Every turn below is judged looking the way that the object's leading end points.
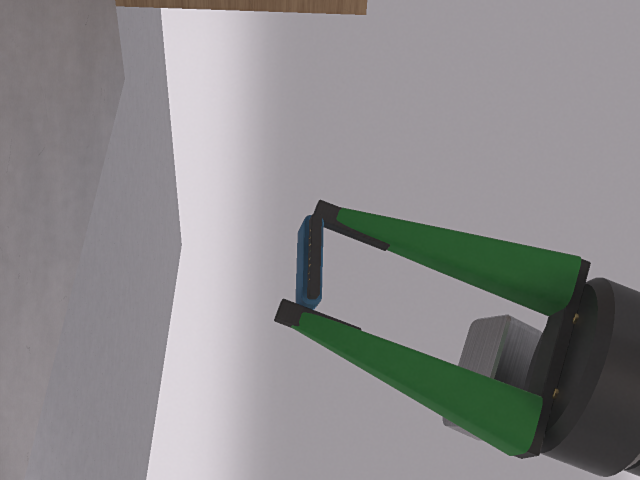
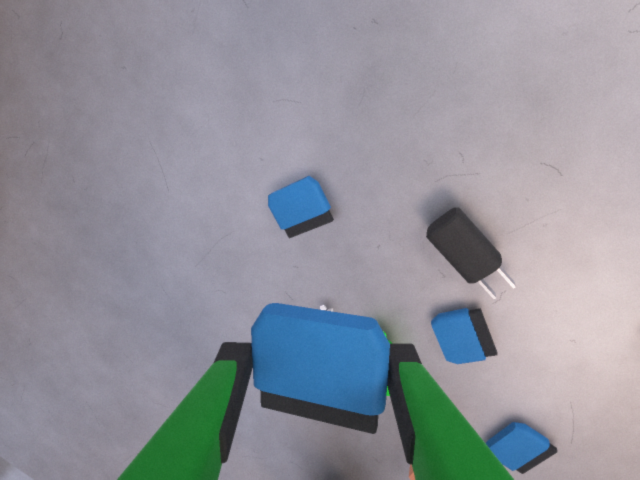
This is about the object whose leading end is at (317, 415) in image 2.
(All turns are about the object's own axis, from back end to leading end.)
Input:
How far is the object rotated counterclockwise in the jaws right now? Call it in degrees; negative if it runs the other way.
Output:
-18
